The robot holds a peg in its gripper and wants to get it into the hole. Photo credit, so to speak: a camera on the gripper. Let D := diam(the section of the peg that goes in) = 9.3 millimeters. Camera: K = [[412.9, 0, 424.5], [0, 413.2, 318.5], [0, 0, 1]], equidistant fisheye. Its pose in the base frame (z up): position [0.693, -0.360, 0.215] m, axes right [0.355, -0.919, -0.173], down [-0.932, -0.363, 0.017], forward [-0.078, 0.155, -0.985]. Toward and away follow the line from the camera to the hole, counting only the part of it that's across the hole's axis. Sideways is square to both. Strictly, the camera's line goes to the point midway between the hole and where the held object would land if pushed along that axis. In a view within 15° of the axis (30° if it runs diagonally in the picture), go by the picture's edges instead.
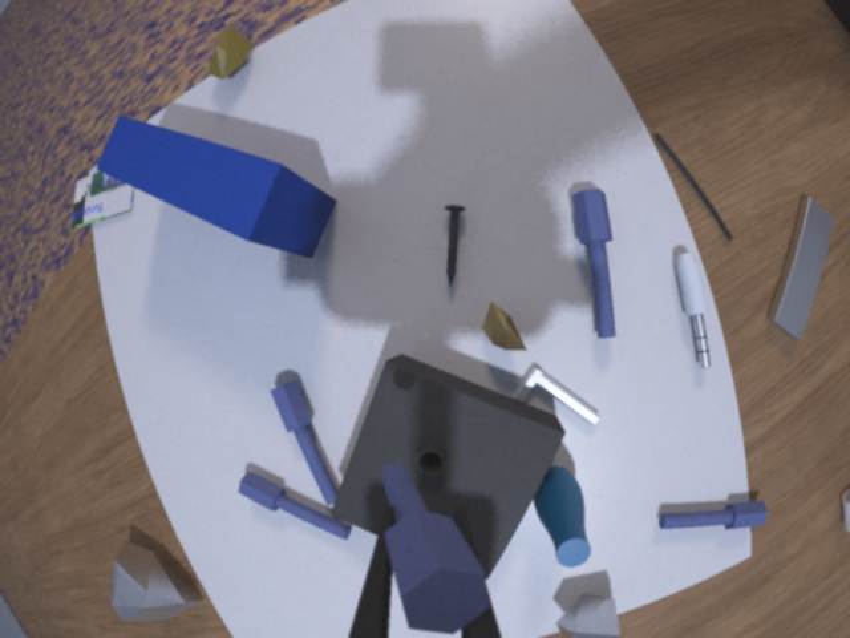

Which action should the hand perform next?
Tilt the peg's rear end 17° left and 12° away from the camera, pivoting on its tip. Shift the peg 0.0098 m right and 0.0079 m away from the camera. Then slide it straight in.
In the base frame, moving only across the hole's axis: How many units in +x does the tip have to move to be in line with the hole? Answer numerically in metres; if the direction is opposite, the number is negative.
-0.0088
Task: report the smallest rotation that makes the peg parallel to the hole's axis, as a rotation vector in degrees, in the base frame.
[-18, -10, 0]
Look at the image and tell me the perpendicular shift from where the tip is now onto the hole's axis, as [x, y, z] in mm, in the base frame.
[-8.8, -9.0, 0.0]
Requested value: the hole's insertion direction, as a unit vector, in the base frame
[0.00, 0.00, -1.00]
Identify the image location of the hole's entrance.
(431, 462)
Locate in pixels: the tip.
(395, 475)
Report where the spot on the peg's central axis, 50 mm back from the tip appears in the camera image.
(422, 544)
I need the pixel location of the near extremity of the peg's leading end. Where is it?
(400, 463)
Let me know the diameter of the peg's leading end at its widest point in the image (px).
27 px
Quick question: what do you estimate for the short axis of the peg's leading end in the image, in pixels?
25 px
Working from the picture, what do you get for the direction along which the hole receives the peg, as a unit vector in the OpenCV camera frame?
[0.17, -0.02, 0.98]
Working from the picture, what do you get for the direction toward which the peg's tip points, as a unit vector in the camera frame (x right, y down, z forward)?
[-0.19, 0.04, 0.98]
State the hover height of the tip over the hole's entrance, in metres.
0.0445 m
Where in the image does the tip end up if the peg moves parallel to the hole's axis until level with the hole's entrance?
(419, 438)
